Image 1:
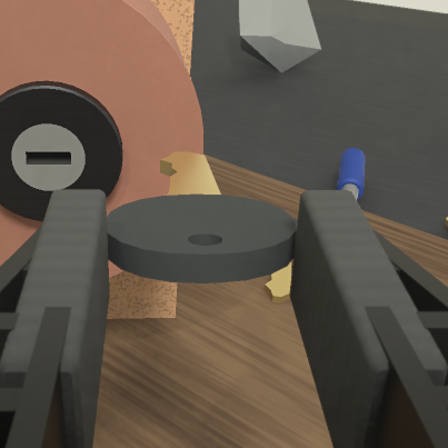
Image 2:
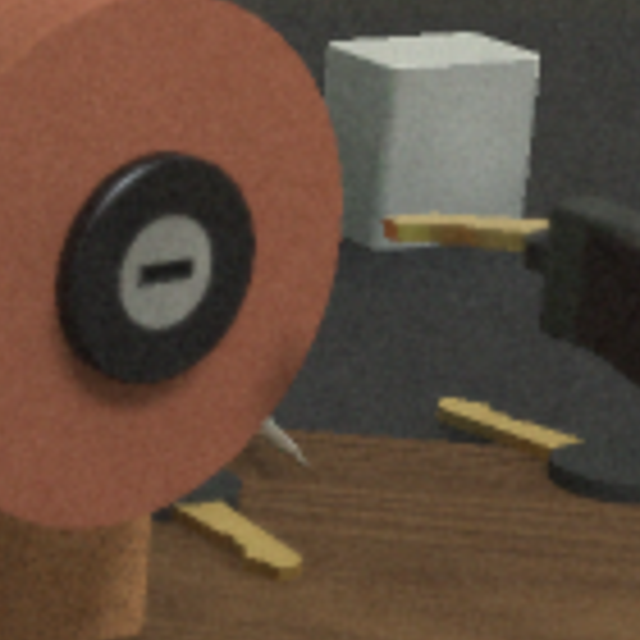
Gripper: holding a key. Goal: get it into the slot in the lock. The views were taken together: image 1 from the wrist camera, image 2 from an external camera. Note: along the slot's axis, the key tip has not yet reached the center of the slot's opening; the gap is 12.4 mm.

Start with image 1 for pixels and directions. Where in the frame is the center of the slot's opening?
[48, 158]
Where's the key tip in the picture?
[180, 158]
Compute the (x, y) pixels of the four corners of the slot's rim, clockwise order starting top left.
[25, 151], [70, 151], [71, 164], [26, 164]
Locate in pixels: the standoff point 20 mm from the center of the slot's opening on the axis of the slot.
[40, 204]
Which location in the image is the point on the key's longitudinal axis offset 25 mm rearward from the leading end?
[190, 196]
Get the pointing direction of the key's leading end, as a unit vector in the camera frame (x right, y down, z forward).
[-0.06, -0.31, 0.95]
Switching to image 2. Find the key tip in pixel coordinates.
[391, 226]
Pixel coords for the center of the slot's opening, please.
[165, 272]
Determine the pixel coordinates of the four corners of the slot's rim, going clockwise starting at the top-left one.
[139, 265], [194, 257], [192, 278], [137, 287]
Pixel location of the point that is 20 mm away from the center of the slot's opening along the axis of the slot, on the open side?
[274, 310]
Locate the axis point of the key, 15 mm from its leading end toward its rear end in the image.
[475, 232]
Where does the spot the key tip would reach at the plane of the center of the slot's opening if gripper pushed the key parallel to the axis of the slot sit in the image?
[321, 205]
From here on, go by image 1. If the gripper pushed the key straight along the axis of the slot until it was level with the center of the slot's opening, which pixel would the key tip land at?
[173, 133]
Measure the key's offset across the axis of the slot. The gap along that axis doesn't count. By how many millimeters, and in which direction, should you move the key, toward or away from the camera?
5 mm away from the camera
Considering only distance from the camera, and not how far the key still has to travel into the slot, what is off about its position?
It is too close to the camera
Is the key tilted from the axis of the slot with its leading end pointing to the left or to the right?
right
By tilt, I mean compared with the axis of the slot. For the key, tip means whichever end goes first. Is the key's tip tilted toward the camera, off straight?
No.
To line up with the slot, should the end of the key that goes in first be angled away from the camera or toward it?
toward
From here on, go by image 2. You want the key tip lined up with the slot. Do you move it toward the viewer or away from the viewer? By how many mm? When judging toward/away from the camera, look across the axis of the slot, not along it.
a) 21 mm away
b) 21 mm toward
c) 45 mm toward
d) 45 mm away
b
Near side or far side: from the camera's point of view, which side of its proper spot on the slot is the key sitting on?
Far side
